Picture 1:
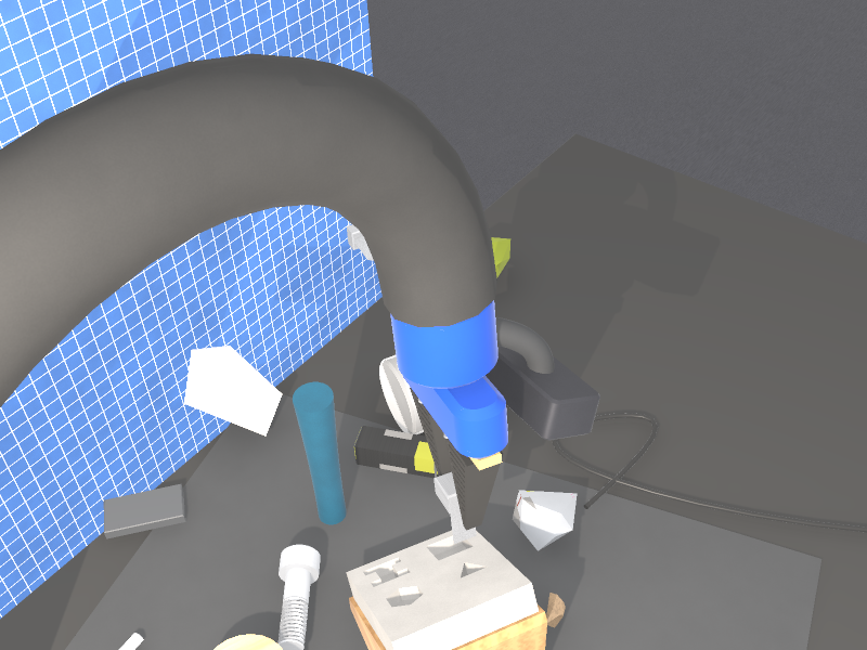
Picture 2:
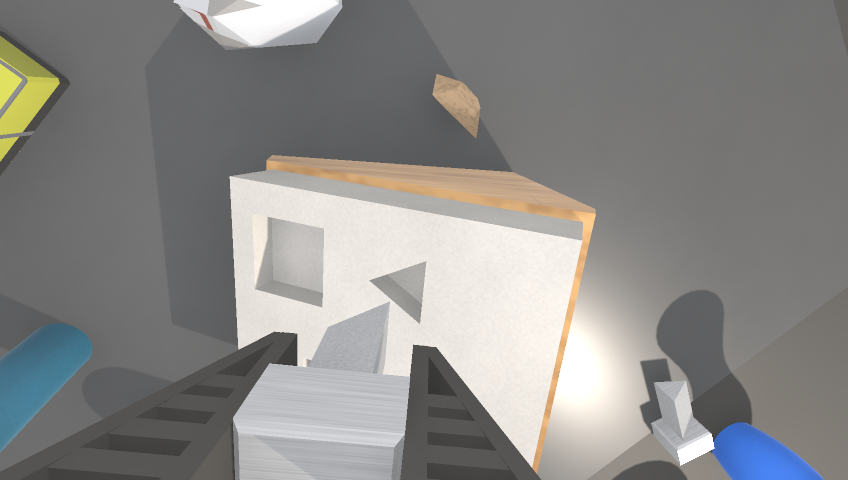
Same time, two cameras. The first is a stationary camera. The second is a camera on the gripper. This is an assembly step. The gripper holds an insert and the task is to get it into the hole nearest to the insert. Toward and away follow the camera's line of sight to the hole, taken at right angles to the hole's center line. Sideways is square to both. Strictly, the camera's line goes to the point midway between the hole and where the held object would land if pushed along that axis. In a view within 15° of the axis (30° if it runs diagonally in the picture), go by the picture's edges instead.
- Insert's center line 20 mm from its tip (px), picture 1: (459, 508)
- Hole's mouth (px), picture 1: (470, 569)
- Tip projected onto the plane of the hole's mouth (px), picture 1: (471, 570)
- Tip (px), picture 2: (367, 330)
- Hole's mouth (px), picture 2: (404, 289)
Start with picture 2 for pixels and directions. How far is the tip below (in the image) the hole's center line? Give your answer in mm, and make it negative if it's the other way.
1
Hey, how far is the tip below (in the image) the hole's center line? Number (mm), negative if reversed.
1
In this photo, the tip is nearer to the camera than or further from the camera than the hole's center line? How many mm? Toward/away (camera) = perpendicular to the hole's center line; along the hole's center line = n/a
0 mm
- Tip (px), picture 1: (462, 535)
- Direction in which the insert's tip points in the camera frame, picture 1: [0.09, 0.85, 0.52]
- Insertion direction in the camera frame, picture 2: [0.33, -0.27, 0.90]
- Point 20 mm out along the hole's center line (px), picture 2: (367, 323)
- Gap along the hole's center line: 22 mm
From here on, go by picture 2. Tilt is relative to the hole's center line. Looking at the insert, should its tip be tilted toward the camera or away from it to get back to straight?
toward
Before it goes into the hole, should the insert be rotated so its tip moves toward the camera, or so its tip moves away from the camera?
It should be rotated so its tip moves toward the camera.
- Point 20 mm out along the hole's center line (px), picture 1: (462, 537)
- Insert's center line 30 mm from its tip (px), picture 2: (334, 437)
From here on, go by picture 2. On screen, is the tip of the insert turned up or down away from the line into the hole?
up
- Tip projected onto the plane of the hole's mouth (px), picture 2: (408, 291)
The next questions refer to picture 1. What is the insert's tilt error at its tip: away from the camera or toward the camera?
The tip is off by 17.9° away from the camera.
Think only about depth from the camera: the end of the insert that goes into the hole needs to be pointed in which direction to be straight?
Toward the camera
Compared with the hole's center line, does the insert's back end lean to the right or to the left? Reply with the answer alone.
Right
